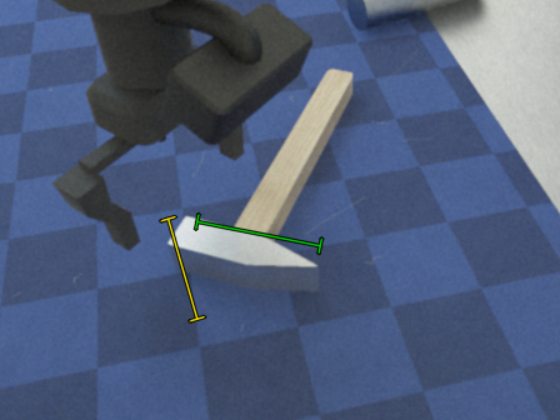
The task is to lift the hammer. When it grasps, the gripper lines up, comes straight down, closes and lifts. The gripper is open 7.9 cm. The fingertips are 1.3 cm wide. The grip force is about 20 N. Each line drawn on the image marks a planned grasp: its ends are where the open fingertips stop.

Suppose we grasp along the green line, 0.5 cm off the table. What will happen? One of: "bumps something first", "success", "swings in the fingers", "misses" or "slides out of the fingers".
success
